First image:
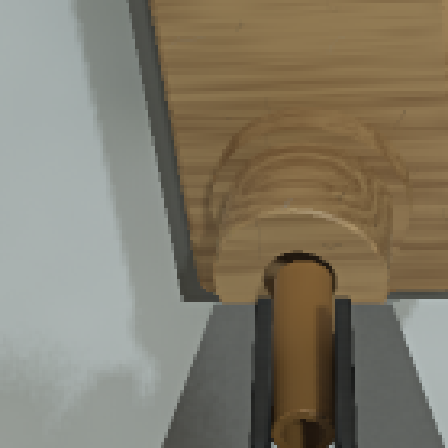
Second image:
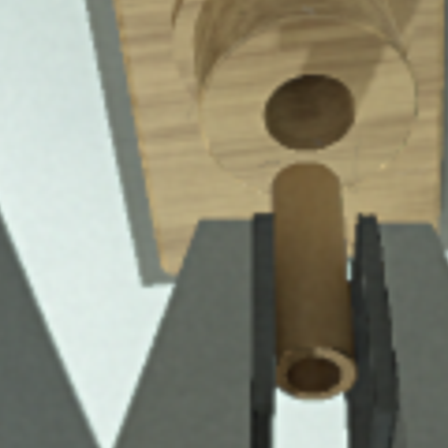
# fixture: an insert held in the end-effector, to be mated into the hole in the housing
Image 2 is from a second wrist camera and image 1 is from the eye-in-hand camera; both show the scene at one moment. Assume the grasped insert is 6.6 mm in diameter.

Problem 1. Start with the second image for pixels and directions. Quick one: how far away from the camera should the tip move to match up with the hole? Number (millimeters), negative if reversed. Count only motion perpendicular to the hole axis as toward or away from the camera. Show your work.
The second image: tip at [306, 190], hole at [310, 113]
The first image: tip at [303, 283], hole at [300, 281]
Let g be the gap along the axis, d the offset away from the second image's camera, and s the offset to the right in the second image
s ≈ -1.8 mm
In the second image it looks 6.8 mm out along the axis: 0.58 g + 0.82 d + 0.01 s = 6.8
In the first image it looks 0.2 mm out along the axis: 0.66 g - 0.71 d + 0.23 s = 0.2
Solving: g = 5.6 mm, d = 4.3 mm
So: -4.3
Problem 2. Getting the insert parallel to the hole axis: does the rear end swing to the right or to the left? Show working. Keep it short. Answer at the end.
Tip at [306, 190]
20 mm back along its center line: [313, 347]
If it were straight, that would be at [336, 346]
The difference has a component of 22.9 px to the left
At about 12.66 px/mm, that's 22.9 / 12.66 = 1.8 mm
Its rear end leans asin(1.8 / 20) = 5° that way, so its tip points to the right
So: Right
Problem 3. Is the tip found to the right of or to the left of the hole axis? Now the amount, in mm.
Left, 1.8 mm
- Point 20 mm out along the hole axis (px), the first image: [282, 405]
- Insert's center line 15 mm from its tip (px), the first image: [303, 378]
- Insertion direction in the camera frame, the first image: [0.09, -0.54, 0.83]
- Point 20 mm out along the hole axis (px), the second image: [341, 254]
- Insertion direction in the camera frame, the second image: [-0.09, -0.64, 0.76]
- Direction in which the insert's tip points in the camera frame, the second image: [0.00, -0.65, 0.76]
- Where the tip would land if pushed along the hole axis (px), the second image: [298, 153]
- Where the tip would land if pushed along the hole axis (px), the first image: [307, 250]
